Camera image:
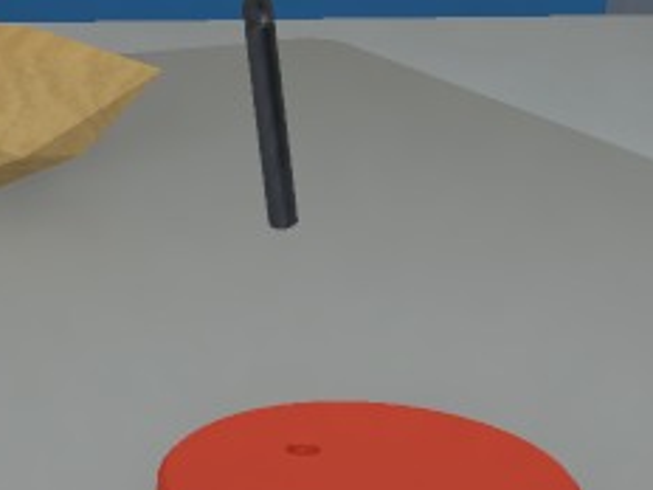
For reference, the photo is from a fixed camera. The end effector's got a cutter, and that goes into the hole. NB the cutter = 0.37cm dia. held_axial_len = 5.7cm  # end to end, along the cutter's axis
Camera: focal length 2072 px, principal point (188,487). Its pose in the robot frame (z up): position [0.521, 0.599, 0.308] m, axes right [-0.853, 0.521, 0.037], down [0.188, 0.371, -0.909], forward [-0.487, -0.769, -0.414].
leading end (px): (283,225)
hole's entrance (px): (302,448)
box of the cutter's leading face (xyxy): [268, 219, 298, 230]
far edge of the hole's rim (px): (303,442)
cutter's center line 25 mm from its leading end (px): (259,27)
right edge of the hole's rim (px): (319,449)
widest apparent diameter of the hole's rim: 32 px
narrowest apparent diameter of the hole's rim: 13 px
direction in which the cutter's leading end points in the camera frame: [0.13, 0.88, 0.45]
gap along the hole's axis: 27 mm
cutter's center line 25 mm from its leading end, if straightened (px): (295,23)
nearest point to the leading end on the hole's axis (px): (316,241)
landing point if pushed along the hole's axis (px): (271,428)
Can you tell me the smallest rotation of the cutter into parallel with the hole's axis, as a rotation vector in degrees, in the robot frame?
[-3, -10, 0]
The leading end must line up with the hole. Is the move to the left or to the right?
right
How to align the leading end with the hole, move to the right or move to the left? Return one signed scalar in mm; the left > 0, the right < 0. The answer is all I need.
-4
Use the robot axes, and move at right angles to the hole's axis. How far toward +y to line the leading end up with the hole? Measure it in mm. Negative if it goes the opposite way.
+7
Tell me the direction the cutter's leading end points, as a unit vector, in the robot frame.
[-0.17, 0.05, -0.98]
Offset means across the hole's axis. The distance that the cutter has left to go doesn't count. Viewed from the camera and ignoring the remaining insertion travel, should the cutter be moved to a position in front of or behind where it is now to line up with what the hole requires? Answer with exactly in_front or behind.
in_front
